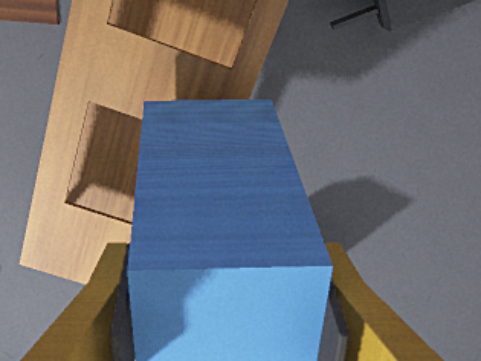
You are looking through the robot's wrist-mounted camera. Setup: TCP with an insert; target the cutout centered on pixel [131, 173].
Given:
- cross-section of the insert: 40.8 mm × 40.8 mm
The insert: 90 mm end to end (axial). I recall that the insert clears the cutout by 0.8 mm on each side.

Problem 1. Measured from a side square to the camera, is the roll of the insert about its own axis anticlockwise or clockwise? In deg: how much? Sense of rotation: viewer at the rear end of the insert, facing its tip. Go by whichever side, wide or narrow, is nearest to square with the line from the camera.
6° clockwise
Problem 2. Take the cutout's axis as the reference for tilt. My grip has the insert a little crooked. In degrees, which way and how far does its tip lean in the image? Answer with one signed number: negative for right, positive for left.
6°
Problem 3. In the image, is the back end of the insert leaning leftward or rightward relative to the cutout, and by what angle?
Rightward, 6°
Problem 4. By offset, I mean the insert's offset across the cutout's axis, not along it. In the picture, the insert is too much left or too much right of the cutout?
Too much right
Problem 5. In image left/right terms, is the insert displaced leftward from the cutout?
No
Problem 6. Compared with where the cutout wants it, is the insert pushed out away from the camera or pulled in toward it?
Pulled in
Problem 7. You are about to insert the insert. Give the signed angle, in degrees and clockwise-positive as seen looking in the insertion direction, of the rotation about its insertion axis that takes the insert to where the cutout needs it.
+19°
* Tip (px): (207, 158)
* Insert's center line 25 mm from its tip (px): (211, 194)
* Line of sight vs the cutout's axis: 27°
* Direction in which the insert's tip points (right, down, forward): [-0.04, -0.60, 0.80]
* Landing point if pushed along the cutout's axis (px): (208, 146)
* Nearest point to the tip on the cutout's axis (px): (127, 186)
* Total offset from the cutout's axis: 30 mm
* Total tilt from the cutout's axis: 6°
